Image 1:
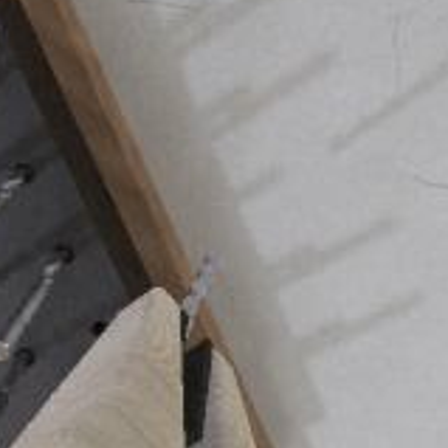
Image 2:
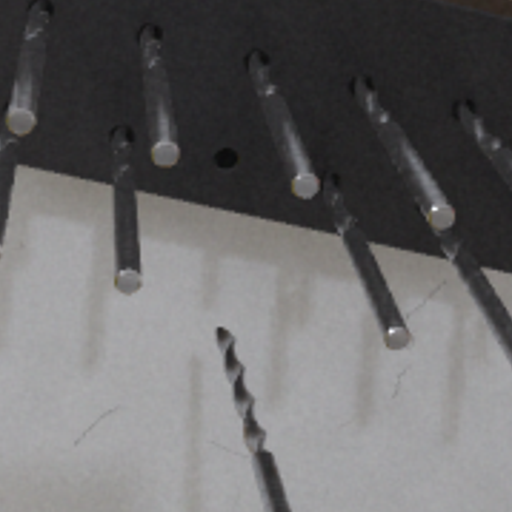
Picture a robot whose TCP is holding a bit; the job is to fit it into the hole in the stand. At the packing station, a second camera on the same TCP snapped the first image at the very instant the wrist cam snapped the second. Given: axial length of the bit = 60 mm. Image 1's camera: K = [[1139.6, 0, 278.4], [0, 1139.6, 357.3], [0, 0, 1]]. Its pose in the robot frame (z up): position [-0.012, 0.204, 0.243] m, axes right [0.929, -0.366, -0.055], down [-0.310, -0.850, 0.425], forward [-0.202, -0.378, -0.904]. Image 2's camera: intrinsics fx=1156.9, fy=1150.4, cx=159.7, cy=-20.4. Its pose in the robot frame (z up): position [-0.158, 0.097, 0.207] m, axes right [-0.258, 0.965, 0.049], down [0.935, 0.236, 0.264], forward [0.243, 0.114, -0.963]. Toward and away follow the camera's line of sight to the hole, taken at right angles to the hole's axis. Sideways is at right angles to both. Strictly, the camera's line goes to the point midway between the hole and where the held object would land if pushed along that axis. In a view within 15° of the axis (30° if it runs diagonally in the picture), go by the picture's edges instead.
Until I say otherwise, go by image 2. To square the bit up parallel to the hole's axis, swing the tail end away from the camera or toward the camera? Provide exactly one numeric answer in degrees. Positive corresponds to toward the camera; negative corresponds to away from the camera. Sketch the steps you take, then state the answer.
Leading end at (224, 333)
30 mm back along its center line: (258, 446)
If it were straight, that would be at (246, 453)
The difference has a component of 4.2 px toward the camera
At about 6.13 px/mm, that's 4.2 / 6.13 = 0.7 mm
Its tail end leans asin(0.7 / 30) = 1° that way, so its leading end points away from the camera
Final answer: -1
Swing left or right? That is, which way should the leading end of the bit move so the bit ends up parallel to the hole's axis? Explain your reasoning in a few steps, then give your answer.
Leading end at (224, 333)
30 mm back along its center line: (258, 446)
If it were straight, that would be at (246, 453)
The difference has a component of 13.0 px right
At about 7.23 px/mm, that's 13.0 / 7.23 = 1.8 mm
Its tail end leans asin(1.8 / 30) = 3° that way, so its leading end points left
Final answer: Right
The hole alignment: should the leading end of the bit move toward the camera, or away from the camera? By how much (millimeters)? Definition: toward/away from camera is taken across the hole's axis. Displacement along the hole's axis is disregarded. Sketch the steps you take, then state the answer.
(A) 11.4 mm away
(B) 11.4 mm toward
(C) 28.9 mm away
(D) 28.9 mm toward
Image 2: leading end at (224, 333), hole at (226, 160)
Image 1: leading end at (216, 255), hole at (101, 331)
Let g be the gap along the axis, d the offset away from image 2's camera, and s the offset to the right in image 2
s ≈ -6.1 mm
In image 2 it looks 27.1 mm out along the axis: 0.42 g + 0.91 d + 0.04 s = 27.1
In image 1 it looks -22.3 mm out along the axis: 0.45 g - 0.86 d - 0.23 s = -22.3
Solving: g = 2.5 mm, d = 28.9 mm
Final answer: D
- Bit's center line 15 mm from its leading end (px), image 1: (202, 282)
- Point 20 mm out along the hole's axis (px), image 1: (79, 374)
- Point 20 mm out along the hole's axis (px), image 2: (241, 218)
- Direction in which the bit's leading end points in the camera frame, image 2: [-0.10, -0.23, 0.97]
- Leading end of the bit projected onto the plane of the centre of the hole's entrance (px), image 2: (222, 323)
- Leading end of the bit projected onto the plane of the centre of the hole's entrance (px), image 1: (218, 250)
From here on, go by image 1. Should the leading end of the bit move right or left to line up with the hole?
Left
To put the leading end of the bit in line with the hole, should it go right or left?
Left
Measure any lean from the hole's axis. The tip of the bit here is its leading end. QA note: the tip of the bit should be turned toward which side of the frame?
Left
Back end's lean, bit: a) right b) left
b
